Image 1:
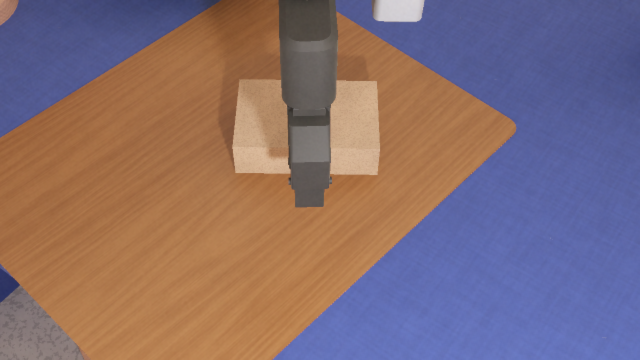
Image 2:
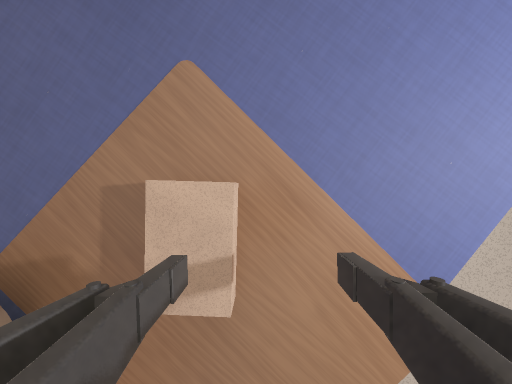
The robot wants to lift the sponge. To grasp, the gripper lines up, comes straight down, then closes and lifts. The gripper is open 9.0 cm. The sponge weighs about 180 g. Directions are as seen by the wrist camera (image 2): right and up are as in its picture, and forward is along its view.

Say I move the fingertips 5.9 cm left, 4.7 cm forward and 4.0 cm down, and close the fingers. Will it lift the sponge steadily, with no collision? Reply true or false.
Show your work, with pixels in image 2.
Open fingertips: [138, 294] and [244, 293]
Their height above the table: 1.9 cm
Way in: clear.
The fingers overlap it by 1.1 cm from their tips.
Width at the pads: 6.9 cm
Once gripped, the pads press on it head-on.
Weight: about 180 g
Center of mass: [194, 243], 4.2 cm horizontally from the middle of where it's gripped
The pads can hold that.
Answer: true

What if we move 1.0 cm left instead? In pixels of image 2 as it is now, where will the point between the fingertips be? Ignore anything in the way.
[245, 268]

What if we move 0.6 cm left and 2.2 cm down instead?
[252, 304]
